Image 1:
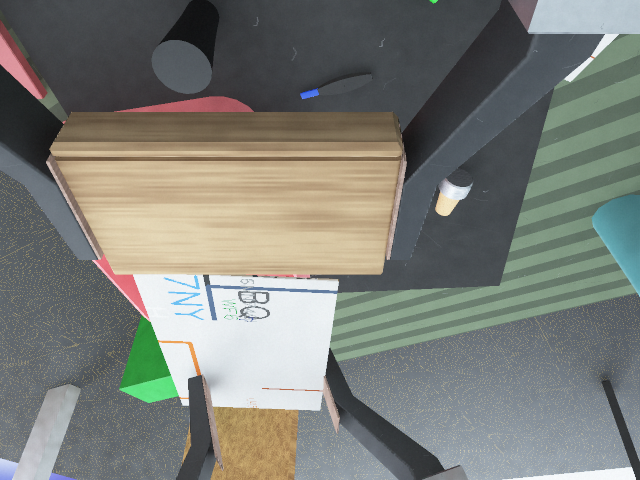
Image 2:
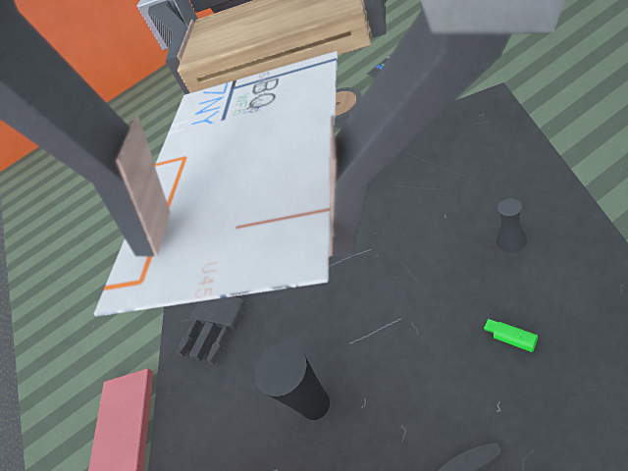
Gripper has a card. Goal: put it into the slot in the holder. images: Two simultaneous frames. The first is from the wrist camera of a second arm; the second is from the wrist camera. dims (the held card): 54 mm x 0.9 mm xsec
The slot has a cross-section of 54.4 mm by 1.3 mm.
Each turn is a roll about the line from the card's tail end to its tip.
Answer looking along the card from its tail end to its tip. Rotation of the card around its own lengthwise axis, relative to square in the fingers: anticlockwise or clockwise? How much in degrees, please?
18° anticlockwise

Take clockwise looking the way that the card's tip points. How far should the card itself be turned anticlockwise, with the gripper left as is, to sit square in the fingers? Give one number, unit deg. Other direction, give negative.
-18

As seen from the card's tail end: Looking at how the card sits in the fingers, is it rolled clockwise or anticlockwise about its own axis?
Anticlockwise

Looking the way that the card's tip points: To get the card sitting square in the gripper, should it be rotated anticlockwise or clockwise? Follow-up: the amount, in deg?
18° clockwise
